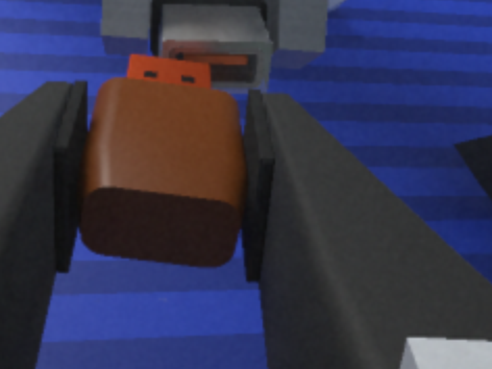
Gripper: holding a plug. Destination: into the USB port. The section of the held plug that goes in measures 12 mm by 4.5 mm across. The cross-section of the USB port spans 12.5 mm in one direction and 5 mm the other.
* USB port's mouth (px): [215, 67]
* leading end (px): [168, 71]
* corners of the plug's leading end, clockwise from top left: [130, 52], [210, 63], [205, 89], [127, 79]
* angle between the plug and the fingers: 0°
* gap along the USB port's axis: 1 mm
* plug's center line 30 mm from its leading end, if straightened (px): [176, 213]
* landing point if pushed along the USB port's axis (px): [168, 66]
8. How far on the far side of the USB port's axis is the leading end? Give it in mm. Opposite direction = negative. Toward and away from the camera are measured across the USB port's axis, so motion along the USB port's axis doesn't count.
-1
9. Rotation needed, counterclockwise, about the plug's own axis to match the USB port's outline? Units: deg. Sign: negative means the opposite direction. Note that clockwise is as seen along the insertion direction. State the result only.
+5
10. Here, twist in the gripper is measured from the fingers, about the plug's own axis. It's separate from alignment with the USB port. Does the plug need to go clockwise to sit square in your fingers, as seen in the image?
No
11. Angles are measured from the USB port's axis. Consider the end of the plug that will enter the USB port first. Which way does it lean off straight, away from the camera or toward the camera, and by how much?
Away from the camera, 2°
